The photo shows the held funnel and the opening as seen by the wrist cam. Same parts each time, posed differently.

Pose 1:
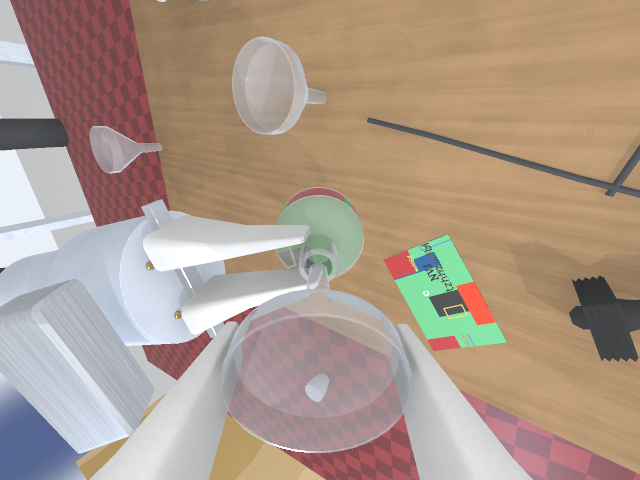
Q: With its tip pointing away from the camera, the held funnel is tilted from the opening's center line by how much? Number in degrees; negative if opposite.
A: 0.0
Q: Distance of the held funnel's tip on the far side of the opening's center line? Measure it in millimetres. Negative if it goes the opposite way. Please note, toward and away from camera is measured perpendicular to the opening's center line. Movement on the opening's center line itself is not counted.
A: 0
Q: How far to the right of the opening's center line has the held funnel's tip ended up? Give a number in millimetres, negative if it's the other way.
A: 0
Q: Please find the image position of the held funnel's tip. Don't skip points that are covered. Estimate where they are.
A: [318, 270]
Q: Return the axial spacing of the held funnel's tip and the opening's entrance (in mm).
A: 4

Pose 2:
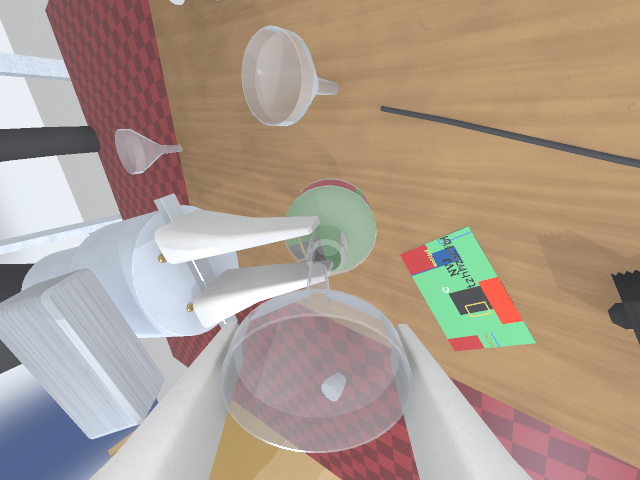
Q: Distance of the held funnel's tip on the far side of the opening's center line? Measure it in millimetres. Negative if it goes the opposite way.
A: +6
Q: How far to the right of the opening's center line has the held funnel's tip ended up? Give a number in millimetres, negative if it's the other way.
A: -3
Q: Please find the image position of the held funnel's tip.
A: [318, 270]
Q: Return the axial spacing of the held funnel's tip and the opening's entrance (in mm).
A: 1

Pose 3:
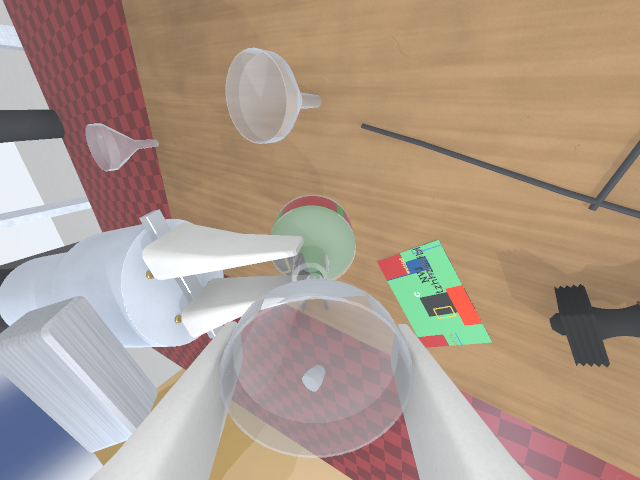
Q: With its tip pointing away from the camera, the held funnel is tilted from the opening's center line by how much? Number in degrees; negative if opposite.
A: +10.5
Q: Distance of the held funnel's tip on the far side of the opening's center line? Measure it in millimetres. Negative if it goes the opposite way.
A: -4
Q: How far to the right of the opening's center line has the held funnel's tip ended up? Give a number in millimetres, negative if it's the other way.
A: +2
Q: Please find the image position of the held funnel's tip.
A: [314, 281]
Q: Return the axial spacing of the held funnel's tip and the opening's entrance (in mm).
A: 7

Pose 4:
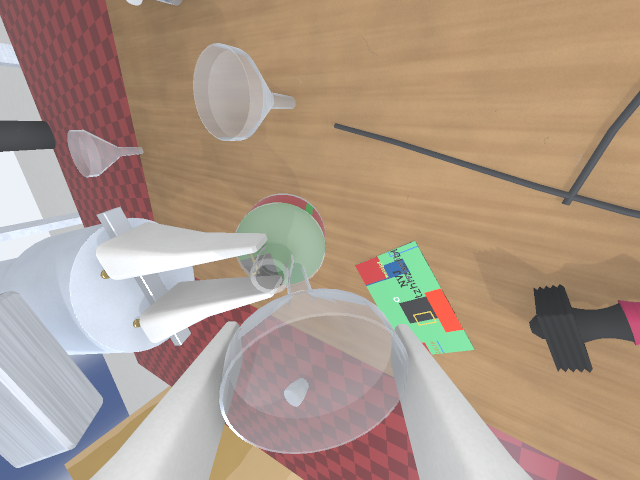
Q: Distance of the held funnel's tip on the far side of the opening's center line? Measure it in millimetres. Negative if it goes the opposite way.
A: -7
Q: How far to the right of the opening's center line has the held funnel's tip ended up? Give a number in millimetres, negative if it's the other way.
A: +11
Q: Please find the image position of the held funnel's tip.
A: [295, 270]
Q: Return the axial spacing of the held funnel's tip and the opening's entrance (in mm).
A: 1
